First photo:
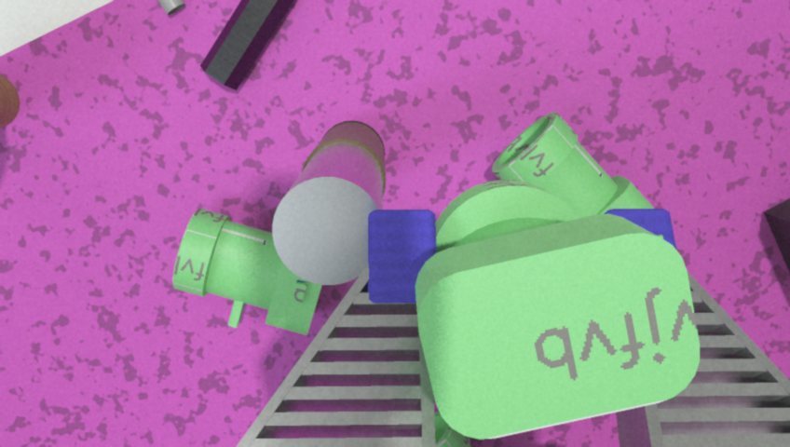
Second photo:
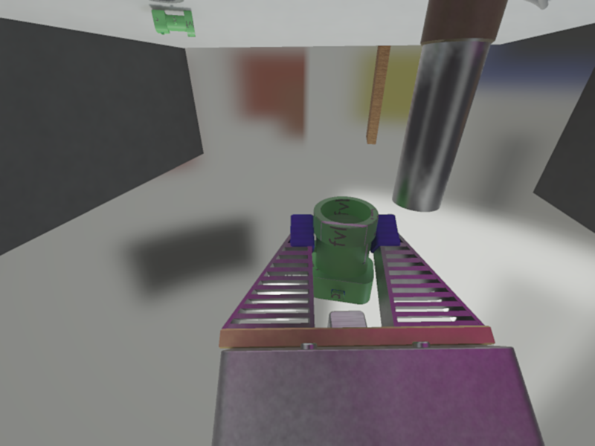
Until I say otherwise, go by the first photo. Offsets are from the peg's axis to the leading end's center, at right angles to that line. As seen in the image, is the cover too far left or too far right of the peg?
Too far right

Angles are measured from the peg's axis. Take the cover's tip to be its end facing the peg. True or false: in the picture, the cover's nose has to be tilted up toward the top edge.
True

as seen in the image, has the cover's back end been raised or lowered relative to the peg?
it's been raised.

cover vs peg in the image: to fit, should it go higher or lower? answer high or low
high

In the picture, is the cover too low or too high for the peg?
It's too low in the picture.

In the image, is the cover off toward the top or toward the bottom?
Bottom

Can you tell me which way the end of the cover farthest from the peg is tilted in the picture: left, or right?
Left

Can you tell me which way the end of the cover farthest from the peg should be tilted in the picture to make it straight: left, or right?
Right

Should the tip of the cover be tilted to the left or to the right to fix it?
The tip should be tilted to the left.
